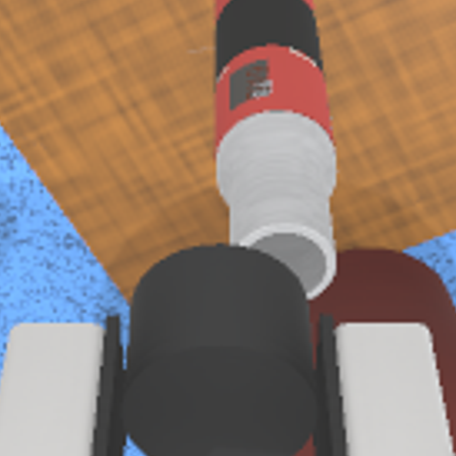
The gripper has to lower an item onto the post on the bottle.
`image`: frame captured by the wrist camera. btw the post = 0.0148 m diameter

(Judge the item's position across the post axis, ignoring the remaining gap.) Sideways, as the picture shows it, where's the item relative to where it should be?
Too far left

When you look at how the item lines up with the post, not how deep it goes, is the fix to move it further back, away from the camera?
Yes

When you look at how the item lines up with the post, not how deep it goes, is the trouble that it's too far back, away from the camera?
No
